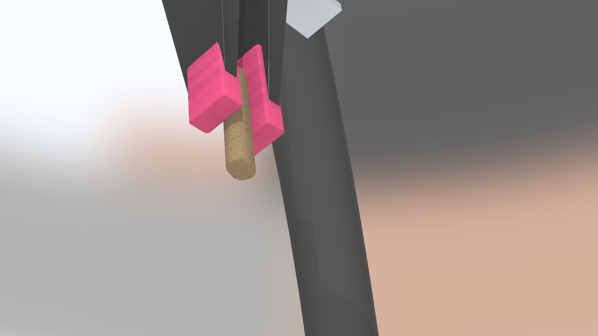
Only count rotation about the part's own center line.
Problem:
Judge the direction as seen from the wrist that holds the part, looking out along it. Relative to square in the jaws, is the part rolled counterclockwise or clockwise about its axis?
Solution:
counterclockwise
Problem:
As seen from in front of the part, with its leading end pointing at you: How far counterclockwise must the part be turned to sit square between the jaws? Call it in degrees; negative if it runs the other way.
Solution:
18
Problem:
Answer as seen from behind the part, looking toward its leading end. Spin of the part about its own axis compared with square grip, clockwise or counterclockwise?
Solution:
counterclockwise
